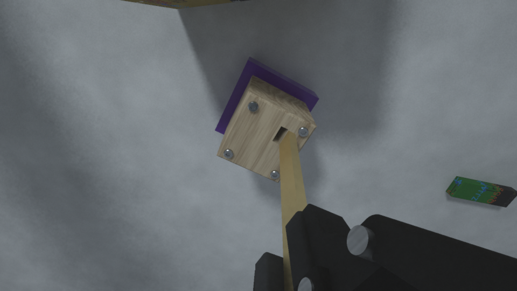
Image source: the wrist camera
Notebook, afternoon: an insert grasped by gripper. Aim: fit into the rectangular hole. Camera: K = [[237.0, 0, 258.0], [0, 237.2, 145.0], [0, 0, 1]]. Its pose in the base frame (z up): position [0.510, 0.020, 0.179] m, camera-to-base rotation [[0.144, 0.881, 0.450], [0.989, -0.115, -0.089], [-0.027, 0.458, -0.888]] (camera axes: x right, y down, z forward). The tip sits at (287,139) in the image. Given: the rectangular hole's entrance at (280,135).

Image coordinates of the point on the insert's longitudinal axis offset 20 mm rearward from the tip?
(289,161)
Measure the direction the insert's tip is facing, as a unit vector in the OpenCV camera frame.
[0.06, -0.51, 0.86]
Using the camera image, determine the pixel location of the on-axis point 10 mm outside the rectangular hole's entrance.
(281,143)
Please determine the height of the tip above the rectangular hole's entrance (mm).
6.6
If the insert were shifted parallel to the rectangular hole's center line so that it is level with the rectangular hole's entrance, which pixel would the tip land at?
(286,133)
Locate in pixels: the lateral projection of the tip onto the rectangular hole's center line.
(280,140)
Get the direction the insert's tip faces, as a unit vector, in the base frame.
[-0.06, 0.04, -1.00]
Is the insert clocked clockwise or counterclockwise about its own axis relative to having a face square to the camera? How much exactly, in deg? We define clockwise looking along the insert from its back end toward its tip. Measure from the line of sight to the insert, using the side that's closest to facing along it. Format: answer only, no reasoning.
35° clockwise
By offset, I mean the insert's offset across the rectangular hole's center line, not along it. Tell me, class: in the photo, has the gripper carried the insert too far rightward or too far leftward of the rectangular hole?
It has carried it too far rightward.
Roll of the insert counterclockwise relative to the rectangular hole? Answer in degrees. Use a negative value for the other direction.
0
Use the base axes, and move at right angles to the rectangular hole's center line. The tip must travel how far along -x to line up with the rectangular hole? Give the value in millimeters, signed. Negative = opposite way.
-0.4
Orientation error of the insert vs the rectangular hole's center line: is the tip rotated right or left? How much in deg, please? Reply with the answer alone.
2° right
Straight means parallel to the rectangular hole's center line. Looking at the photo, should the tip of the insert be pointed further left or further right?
It should be pointed further left.
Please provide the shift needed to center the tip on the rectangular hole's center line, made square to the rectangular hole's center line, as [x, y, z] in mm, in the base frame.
[0.4, -3.3, 0.0]
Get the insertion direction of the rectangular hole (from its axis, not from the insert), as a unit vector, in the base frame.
[0.00, 0.00, -1.00]
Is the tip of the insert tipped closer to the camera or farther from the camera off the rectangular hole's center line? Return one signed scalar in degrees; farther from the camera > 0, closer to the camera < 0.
-3
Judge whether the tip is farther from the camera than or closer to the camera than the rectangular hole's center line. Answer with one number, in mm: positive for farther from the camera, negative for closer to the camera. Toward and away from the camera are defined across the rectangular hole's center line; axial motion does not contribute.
-0.3
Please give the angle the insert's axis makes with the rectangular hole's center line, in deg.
4
